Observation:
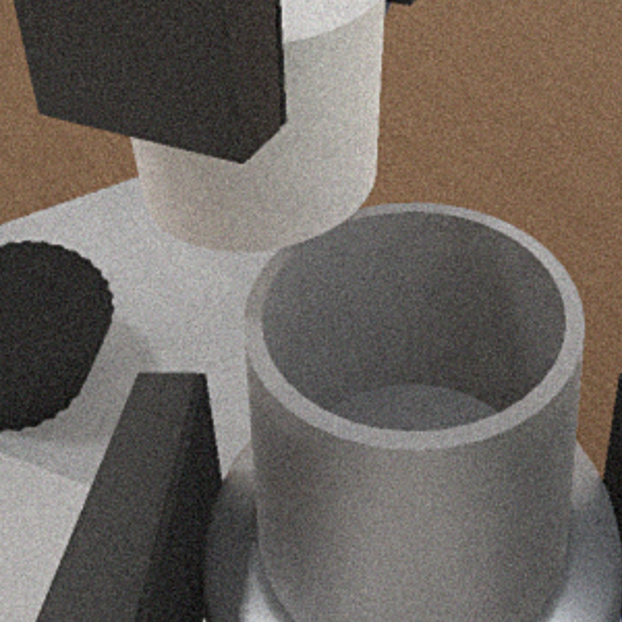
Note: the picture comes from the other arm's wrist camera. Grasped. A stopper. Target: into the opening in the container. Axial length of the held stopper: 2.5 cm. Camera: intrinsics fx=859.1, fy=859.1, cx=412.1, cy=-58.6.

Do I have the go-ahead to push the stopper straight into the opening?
No. Tilt the stopper's rear end 3 degrees away from the camera, pivoting on its leading end. Shift the stopper 15.8 mm right and 23.0 mm towards the camera. Then slide it straight in.
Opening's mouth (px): (413, 303)
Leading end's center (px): (262, 173)
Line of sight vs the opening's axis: 49 degrees
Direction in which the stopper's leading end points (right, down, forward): [0.01, 0.93, 0.36]

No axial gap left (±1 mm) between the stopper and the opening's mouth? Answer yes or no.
Yes
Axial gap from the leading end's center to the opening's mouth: 0.8 mm
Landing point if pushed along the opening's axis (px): (262, 179)
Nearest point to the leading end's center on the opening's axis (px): (413, 296)
